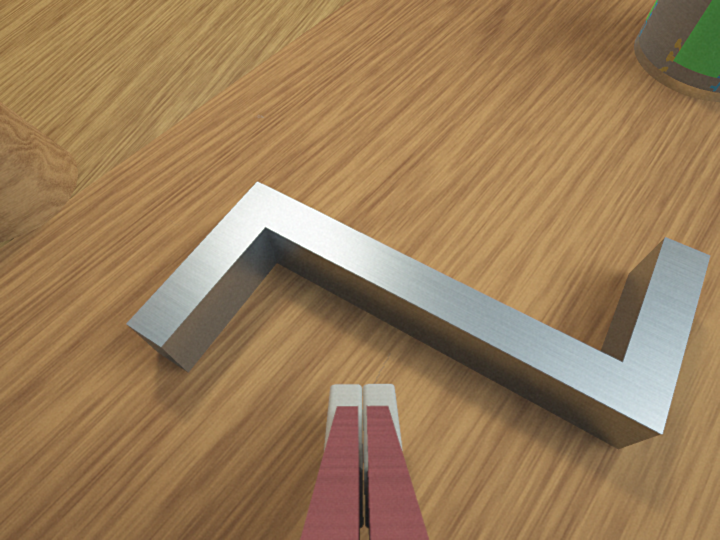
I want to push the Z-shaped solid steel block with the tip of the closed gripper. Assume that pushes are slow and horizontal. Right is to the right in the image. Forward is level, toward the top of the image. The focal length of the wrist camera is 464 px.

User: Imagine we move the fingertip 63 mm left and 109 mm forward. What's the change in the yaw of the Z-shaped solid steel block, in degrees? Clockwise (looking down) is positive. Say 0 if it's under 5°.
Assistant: 23
